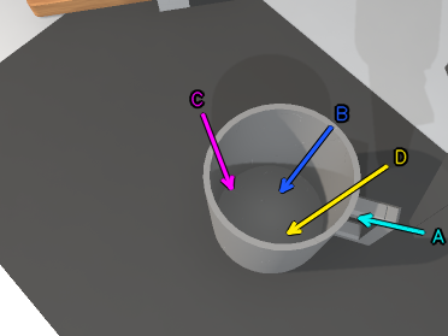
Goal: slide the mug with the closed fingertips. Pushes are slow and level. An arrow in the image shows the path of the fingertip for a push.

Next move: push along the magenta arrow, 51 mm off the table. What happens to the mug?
It slides, and turns counterclockwise by about 25° (seen from above).
